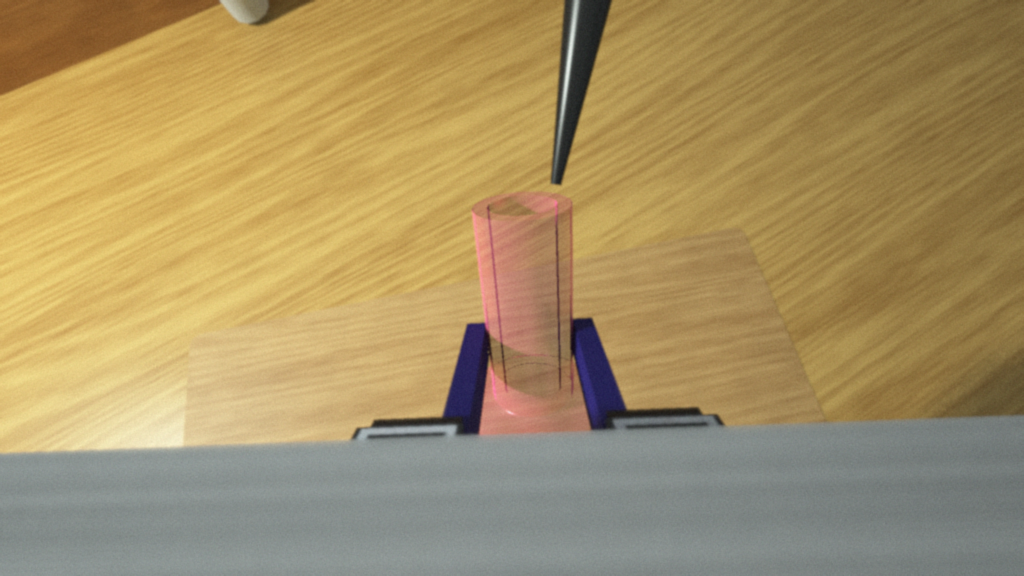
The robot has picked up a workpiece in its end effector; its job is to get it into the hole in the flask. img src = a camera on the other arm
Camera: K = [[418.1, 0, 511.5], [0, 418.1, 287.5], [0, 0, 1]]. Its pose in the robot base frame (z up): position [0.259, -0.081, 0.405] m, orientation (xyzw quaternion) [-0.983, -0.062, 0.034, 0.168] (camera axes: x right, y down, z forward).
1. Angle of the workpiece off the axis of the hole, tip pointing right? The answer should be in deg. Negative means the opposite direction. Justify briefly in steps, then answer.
Tip at (555, 184)
30 mm back along its center line: (583, 24)
If it were straight, that would be at (552, 17)
The difference has a component of 33.9 px right
At about 5.45 px/mm, that's 33.9 / 5.45 = 6.2 mm
Its rear end leans asin(6.2 / 30) = 12° that way, so its tip points left
=> -12

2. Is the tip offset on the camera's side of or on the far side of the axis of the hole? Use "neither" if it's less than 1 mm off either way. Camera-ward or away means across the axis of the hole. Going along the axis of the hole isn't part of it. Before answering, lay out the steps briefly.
Tip at (555, 184), hole at (521, 204)
Gap along the axis ≈ 3.2 mm
Pushed straight in, it lands at (556, 199)
Its miss has a component of 3.6 px away from the camera
Scale that way ≈ 1.33 px/mm
Offset = 3.6 / 1.33 = 2.7 mm
=> Far side

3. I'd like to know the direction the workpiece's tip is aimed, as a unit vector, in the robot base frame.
[-0.07, -0.81, -0.59]

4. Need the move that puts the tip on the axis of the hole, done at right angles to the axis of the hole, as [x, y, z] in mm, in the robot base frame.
[-7.0, -3.1, 1.5]

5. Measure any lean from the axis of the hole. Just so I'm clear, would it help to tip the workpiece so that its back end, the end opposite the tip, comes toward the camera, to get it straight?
Yes

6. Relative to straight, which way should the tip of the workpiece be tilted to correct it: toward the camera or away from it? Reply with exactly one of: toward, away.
away

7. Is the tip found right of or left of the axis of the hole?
Right

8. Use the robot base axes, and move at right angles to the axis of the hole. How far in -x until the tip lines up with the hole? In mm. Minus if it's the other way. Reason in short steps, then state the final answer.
Move right ≈ -7.3 mm, along [0.99, 0.15, 0.04]
Move away from the camera ≈ -2.7 mm, along [-0.08, 0.73, -0.68]
x: -7.3 × 0.99 + -2.7 × -0.08 = -7.0 mm
=> 7.0

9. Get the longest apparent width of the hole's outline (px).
70 px

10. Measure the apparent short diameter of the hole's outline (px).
20 px

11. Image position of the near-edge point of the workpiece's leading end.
(556, 184)

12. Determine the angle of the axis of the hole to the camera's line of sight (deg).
74°

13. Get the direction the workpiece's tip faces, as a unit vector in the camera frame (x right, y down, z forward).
[-0.15, 0.95, 0.29]
